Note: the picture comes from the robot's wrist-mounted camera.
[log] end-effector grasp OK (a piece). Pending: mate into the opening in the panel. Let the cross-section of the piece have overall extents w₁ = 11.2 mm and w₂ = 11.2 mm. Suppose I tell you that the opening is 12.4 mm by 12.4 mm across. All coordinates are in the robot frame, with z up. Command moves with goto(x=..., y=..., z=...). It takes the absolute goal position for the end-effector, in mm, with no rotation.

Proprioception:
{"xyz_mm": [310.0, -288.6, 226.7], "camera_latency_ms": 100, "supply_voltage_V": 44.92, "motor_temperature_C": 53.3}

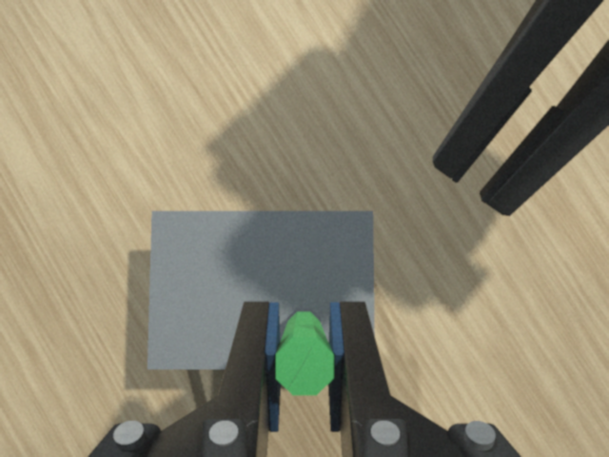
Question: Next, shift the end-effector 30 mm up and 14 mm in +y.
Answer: goto(x=310.0, y=-274.6, z=256.7)
